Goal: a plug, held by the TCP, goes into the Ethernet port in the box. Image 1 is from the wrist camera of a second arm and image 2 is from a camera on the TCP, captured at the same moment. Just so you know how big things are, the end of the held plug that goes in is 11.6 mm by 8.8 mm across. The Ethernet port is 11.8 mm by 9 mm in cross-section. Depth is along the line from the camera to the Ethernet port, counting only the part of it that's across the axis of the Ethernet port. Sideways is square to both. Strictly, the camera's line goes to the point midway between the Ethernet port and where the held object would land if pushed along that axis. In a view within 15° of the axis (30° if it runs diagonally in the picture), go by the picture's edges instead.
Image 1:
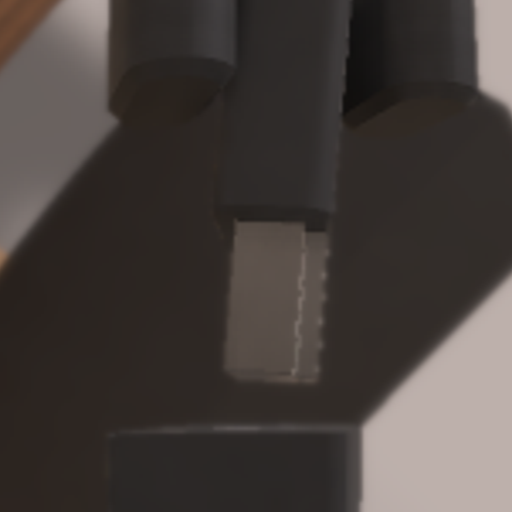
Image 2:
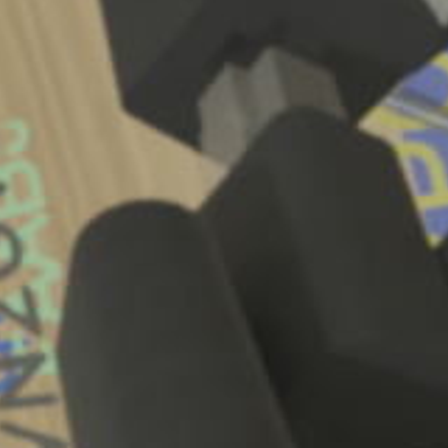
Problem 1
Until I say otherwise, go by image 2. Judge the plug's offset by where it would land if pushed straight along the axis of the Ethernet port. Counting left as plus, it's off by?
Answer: 1 mm
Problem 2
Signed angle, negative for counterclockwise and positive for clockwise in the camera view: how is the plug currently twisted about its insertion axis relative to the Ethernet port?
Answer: -6°
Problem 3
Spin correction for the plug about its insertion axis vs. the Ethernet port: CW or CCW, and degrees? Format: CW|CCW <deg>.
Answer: CW 6
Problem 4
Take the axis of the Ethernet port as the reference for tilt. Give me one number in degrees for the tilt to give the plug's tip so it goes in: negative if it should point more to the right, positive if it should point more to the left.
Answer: +4°
